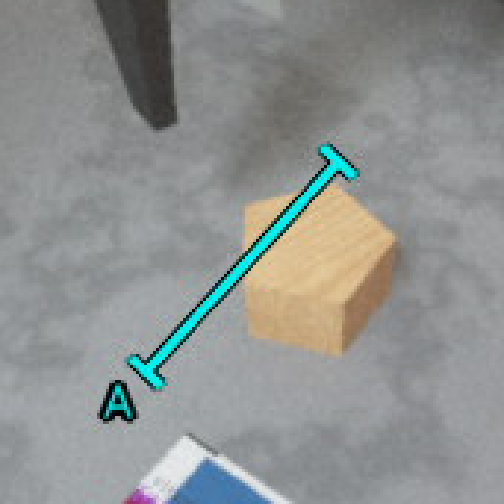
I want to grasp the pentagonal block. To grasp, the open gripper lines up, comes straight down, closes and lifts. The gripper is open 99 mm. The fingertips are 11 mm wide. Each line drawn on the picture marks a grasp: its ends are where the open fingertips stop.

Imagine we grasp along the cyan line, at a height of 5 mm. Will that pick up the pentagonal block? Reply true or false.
false
